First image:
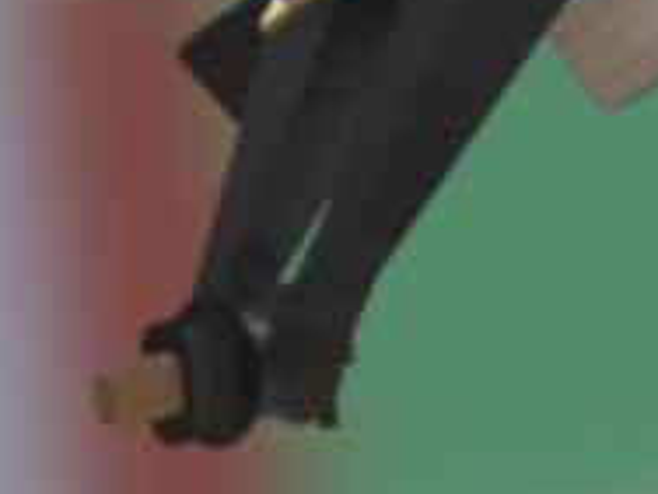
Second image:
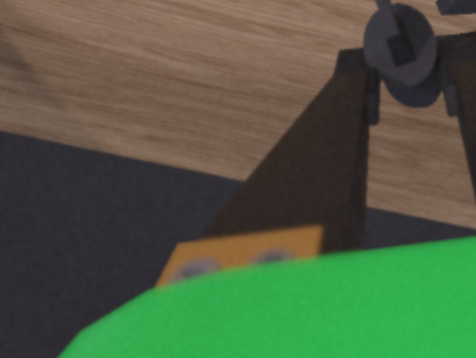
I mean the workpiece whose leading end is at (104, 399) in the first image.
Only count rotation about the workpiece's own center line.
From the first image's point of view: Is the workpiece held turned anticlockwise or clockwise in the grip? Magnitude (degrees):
13° clockwise
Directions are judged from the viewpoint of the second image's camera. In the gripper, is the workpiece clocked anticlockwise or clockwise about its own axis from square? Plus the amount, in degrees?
13° anticlockwise
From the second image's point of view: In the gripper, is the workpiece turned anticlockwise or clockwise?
Anticlockwise
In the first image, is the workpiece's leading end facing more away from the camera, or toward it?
Toward
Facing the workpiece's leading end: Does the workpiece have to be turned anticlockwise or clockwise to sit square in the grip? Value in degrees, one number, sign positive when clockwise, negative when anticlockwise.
-13
